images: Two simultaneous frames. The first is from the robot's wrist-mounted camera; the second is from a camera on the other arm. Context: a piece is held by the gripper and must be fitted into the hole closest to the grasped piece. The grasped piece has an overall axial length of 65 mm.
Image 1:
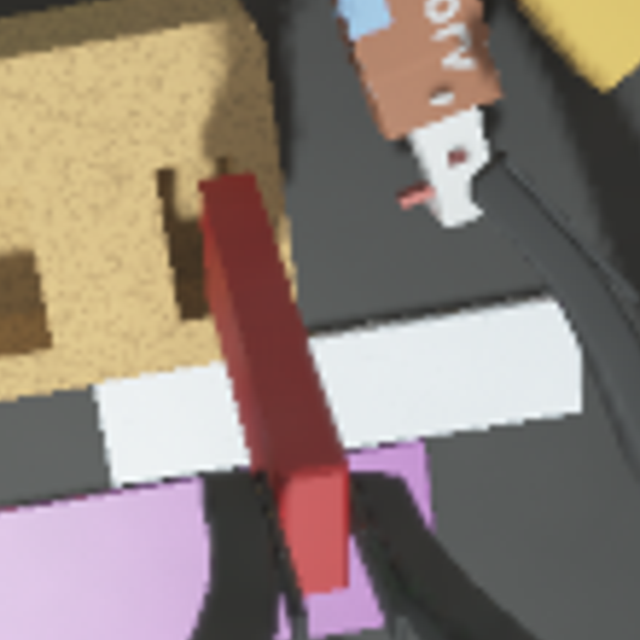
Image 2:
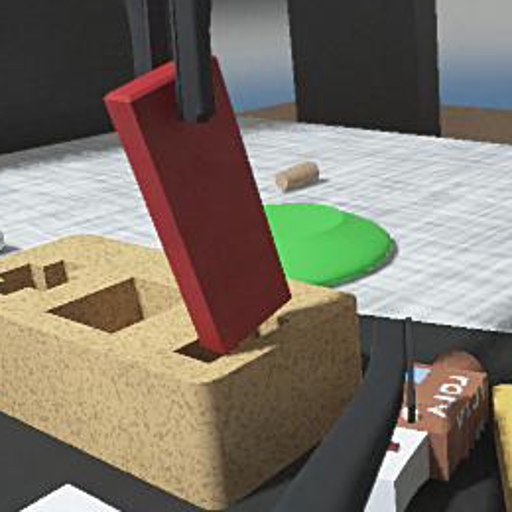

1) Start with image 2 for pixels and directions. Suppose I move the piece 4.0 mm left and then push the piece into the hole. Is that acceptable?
Not yet. Swing the piece's rear end 10.9° right and 11.3° away from the camera, pivoting on its tip. Turn it 2.5° counterclockwise, as seen from its rear end. Then make that move, and push it straight in.

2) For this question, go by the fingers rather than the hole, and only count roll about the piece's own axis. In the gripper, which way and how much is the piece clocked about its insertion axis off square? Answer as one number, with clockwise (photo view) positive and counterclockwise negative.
-7.4°
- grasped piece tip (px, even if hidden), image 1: x=228, y=232
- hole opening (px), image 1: x=205, y=240
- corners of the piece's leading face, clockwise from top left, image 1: x=203, y=180, x=247, y=173, x=252, y=281, x=211, y=287
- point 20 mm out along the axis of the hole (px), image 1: x=219, y=288
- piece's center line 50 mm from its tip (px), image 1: x=292, y=453
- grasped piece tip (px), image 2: x=248, y=323
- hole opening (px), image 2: x=233, y=335
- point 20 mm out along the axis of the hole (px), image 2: x=224, y=258
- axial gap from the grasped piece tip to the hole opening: 3.1 mm
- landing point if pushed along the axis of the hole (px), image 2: x=250, y=335
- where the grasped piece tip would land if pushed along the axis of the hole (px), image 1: x=226, y=225

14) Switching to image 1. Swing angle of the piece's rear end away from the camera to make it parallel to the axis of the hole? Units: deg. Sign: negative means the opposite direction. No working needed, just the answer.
-15.6

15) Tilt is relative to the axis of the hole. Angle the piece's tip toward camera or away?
away
